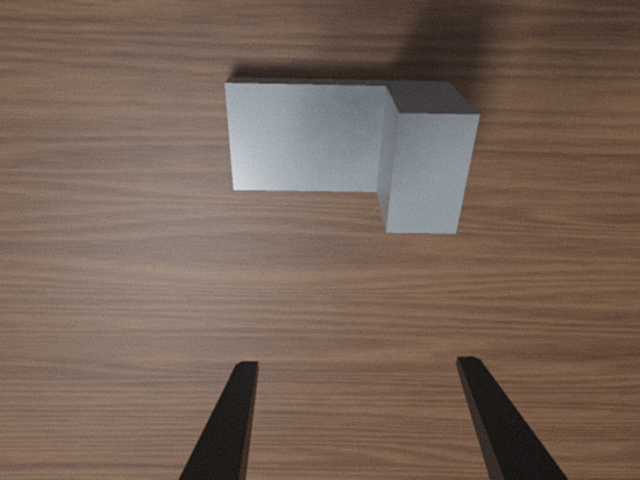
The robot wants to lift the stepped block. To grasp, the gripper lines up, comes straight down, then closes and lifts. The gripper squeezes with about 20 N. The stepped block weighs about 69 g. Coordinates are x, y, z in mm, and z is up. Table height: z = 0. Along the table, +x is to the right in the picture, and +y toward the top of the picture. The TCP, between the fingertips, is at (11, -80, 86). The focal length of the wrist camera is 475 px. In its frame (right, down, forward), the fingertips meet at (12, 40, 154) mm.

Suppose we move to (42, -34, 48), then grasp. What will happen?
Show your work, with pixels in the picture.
Open fingertips: (350, 184) and (538, 180)
Their height above the table: 48 mm
Way in: clear.
Between the pads: nothing. They close 4 mm short of it.
Answer: The fingers miss it, and close on air.

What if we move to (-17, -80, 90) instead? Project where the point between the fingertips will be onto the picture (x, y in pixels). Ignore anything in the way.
(270, 372)

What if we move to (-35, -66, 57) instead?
(224, 276)

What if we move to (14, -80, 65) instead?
(362, 319)

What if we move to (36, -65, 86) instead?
(441, 328)

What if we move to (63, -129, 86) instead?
(489, 453)

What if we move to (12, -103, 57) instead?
(351, 348)

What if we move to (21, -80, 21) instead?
(369, 251)
